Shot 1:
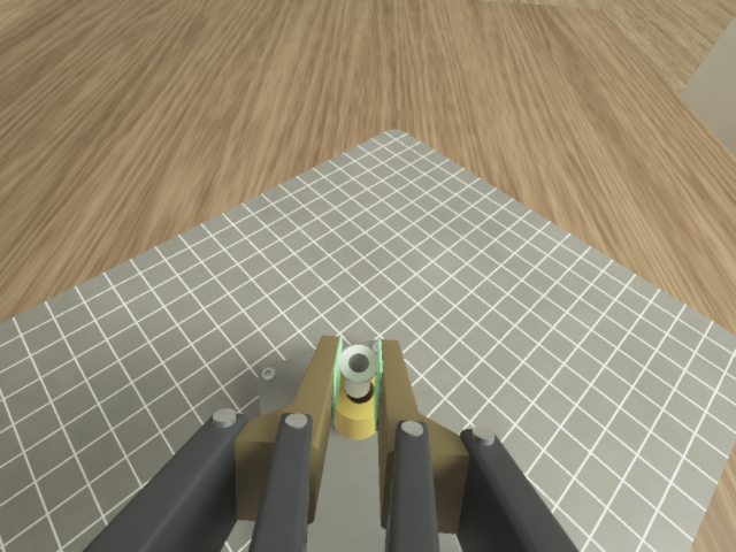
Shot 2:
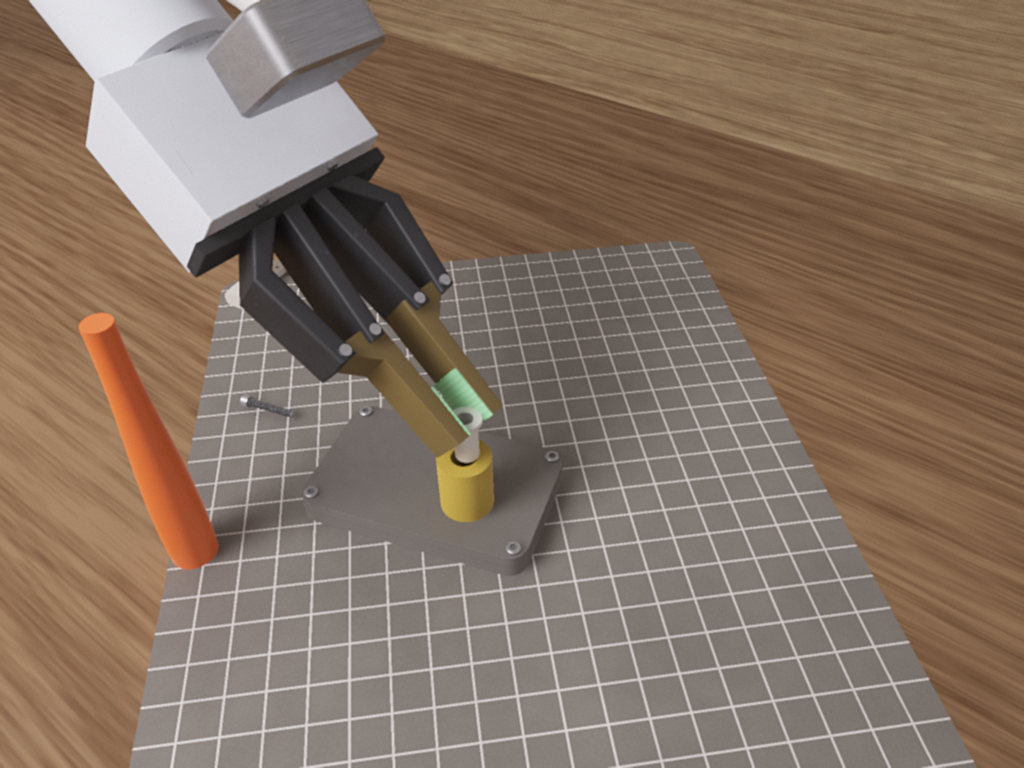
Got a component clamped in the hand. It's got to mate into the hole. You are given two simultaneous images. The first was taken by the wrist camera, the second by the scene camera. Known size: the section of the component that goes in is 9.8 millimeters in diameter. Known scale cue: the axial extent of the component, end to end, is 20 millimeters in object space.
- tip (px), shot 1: (357, 384)
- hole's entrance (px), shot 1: (359, 389)
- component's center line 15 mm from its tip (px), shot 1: (358, 368)
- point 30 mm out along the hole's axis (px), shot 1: (362, 355)
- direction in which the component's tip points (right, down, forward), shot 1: [-0.05, 0.60, 0.80]
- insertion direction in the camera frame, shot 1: [-0.05, 0.60, 0.80]
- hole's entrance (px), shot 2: (464, 456)
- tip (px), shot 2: (467, 453)
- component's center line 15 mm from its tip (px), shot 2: (465, 427)
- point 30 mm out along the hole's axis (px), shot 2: (460, 403)
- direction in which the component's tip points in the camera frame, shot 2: [0.02, 0.74, 0.67]
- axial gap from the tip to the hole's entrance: 1.6 mm
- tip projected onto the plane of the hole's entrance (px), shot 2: (467, 456)
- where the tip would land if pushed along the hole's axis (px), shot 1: (357, 386)
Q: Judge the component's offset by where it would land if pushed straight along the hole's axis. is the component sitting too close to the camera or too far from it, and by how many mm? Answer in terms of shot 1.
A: too far from the camera, 1.0 mm
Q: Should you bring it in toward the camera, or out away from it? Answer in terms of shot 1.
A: In toward the camera
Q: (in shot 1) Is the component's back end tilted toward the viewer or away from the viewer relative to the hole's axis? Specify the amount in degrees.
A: 0°
